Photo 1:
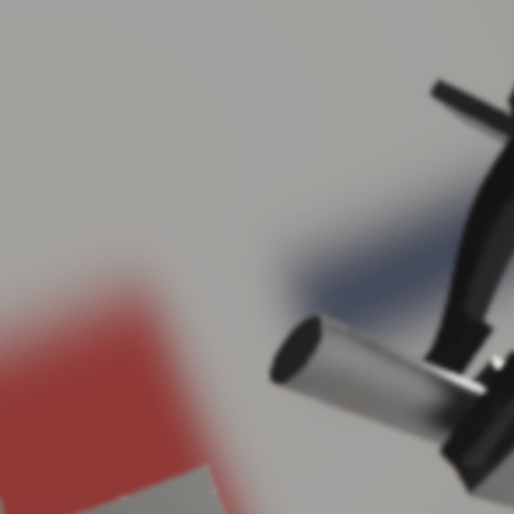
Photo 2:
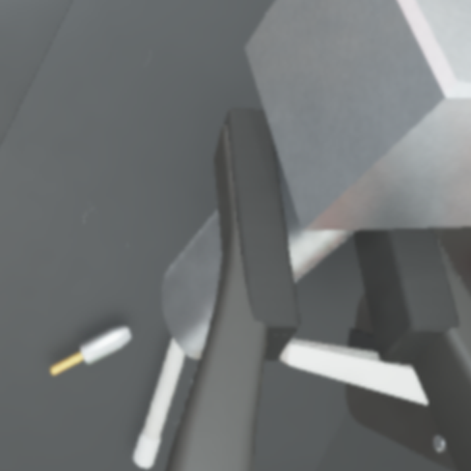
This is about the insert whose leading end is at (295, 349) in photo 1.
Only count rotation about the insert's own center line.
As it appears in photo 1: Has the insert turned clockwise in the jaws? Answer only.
yes

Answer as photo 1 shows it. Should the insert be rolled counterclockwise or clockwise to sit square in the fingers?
counterclockwise

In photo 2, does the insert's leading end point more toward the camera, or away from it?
away

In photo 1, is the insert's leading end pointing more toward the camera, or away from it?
toward
